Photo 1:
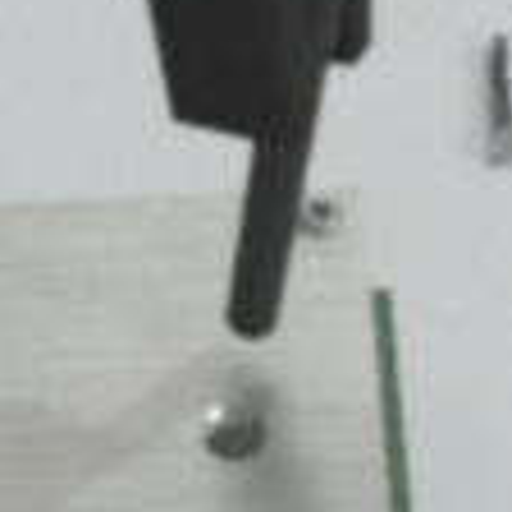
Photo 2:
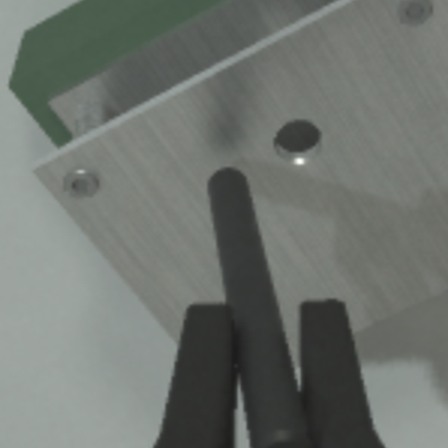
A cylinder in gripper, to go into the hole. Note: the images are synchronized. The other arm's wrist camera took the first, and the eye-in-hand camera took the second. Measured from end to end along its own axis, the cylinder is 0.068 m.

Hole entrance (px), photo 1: (234, 434)
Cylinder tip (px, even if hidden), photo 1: (250, 320)
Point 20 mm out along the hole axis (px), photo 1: (230, 319)
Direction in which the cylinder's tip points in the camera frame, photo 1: [-0.05, 0.44, 0.90]
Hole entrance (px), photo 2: (299, 141)
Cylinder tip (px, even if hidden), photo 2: (227, 184)
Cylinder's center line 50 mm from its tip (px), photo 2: (264, 361)
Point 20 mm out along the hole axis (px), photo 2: (309, 214)
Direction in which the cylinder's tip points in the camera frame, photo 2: [-0.14, -0.37, 0.92]
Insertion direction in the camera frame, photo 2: [-0.07, -0.51, 0.86]
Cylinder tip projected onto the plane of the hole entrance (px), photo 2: (226, 163)
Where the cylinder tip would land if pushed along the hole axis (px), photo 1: (251, 354)

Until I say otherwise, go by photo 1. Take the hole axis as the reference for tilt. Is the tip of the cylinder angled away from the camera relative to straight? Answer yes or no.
yes

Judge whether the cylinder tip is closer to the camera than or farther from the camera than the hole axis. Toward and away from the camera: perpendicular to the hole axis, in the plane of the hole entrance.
Farther

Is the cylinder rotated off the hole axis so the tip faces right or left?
Left

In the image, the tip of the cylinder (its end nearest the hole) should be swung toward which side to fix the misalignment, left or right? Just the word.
right

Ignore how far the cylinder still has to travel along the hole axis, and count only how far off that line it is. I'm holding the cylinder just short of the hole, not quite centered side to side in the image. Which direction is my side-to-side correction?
Leftward.

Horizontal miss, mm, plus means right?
2 mm
